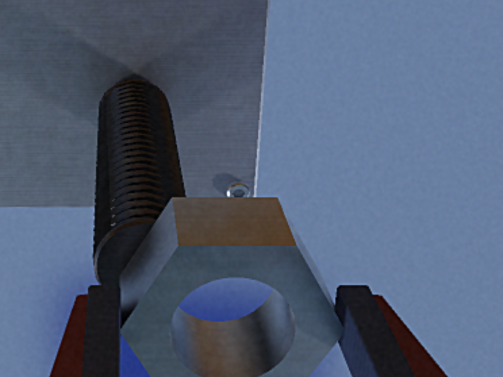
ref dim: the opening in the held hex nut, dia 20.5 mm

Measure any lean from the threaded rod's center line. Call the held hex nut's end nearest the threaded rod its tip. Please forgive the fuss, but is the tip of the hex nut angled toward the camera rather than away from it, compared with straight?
No
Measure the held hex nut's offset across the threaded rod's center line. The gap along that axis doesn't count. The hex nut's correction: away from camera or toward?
Toward the camera.
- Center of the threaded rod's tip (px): [145, 266]
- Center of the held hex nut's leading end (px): [220, 274]
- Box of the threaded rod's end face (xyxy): [97, 224, 194, 306]
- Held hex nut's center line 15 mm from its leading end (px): [230, 324]
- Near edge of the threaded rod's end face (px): [138, 224]
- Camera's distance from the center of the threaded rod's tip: 14.9 cm
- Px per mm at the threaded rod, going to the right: 5.4
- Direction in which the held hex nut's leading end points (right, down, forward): [0.00, -0.36, 0.93]
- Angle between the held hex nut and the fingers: 0°
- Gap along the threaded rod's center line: 2.1 mm
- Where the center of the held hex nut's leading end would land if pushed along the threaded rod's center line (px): [219, 268]
